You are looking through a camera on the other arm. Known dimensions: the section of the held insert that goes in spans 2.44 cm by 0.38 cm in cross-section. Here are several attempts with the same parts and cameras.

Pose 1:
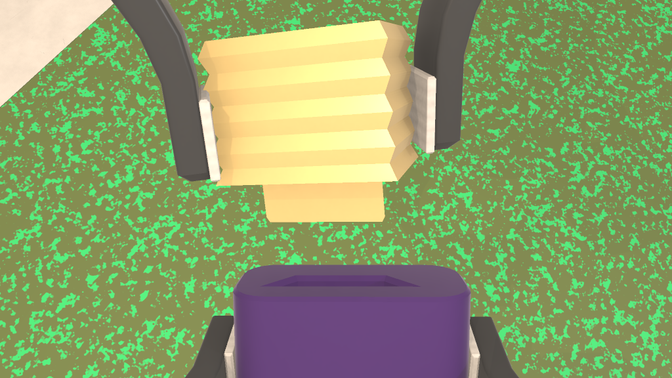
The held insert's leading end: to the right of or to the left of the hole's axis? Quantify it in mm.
Left, 3 mm
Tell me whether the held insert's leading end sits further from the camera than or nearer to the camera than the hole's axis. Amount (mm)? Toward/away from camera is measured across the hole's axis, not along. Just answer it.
Nearer, 2 mm
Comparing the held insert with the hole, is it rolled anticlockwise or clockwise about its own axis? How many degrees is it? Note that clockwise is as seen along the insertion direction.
Clockwise, 16 deg
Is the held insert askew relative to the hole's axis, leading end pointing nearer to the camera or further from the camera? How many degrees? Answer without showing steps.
Further, 4 deg

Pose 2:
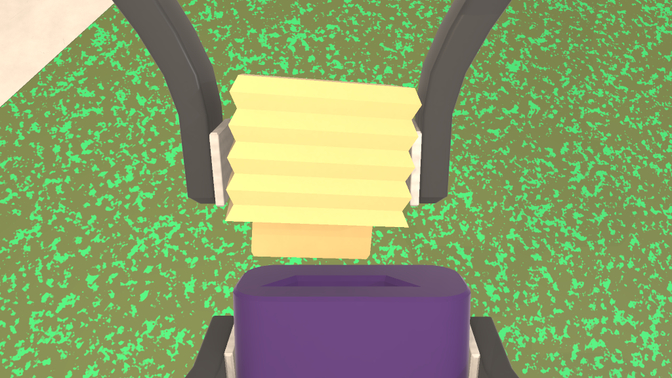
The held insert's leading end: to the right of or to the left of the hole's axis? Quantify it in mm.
Left, 6 mm
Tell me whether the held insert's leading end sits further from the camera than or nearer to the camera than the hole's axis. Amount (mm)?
Further, 2 mm
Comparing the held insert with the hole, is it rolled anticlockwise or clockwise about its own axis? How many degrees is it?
Anticlockwise, 9 deg
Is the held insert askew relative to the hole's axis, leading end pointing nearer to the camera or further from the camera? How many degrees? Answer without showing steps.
Further, 3 deg

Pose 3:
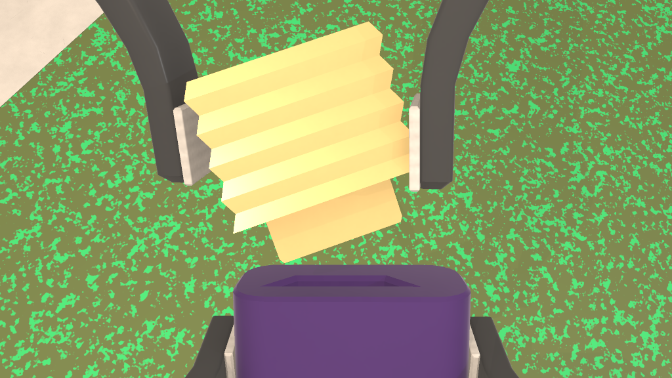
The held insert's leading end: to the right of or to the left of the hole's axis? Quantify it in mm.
0 mm
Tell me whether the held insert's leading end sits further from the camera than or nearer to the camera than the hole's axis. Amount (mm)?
Nearer, 6 mm
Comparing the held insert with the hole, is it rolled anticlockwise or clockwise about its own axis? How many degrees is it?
Anticlockwise, 7 deg
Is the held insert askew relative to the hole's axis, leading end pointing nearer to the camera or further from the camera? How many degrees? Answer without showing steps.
0 deg

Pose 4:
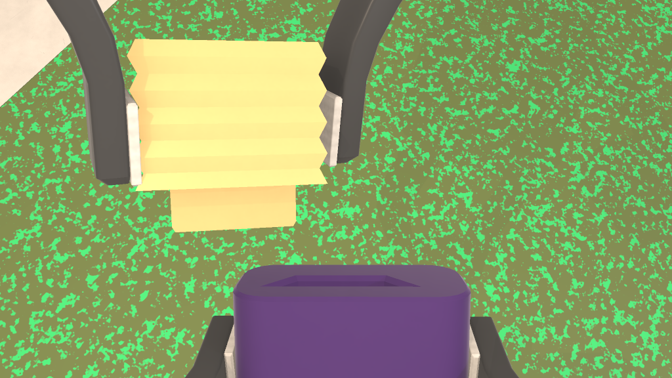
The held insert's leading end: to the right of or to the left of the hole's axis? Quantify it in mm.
Left, 21 mm
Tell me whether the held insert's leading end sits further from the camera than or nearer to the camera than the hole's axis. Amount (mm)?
Further, 3 mm
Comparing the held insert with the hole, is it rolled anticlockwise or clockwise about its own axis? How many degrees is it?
Anticlockwise, 13 deg
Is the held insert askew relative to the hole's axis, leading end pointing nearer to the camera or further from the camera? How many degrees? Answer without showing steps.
0 deg

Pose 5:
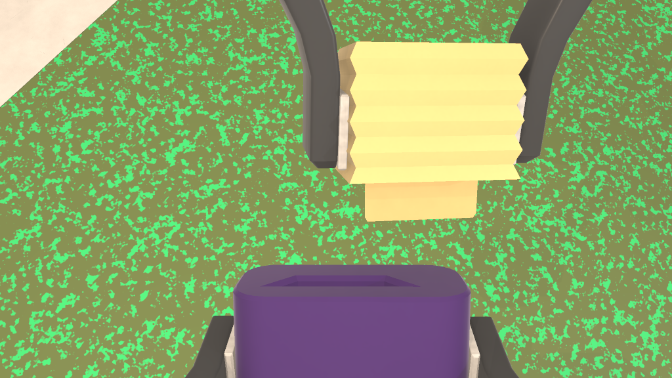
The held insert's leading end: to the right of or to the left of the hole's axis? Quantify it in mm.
Right, 16 mm
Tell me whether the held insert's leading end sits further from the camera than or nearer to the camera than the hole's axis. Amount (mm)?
Further, 8 mm
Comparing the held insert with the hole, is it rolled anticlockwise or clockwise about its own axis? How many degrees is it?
Anticlockwise, 10 deg
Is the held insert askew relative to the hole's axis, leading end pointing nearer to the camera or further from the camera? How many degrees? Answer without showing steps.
Further, 2 deg

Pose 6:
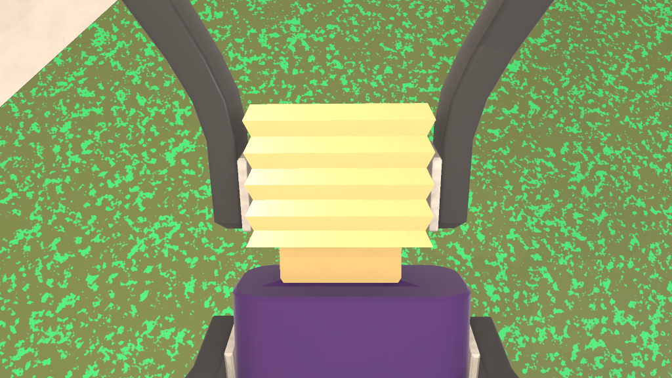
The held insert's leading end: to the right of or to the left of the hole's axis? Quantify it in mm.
0 mm
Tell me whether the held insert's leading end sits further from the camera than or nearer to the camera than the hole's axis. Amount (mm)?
0 mm
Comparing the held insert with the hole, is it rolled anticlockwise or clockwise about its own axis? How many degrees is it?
0 deg
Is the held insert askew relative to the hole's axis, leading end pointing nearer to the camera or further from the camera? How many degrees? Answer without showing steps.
0 deg

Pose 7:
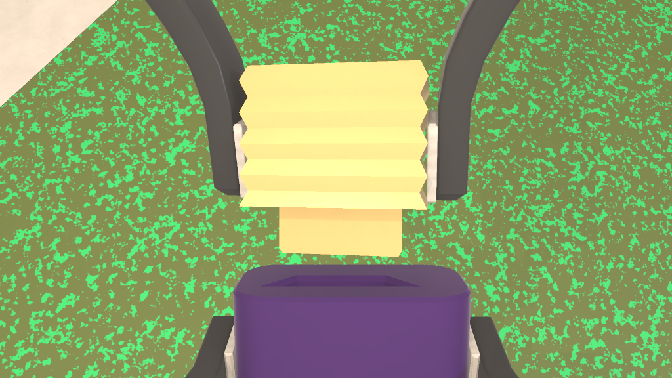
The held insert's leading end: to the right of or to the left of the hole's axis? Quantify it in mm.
0 mm
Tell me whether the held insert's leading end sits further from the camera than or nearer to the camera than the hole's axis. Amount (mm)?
Nearer, 2 mm
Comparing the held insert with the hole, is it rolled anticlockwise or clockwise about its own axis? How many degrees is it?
Clockwise, 9 deg
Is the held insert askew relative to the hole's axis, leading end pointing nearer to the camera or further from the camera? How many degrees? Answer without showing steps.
Nearer, 6 deg
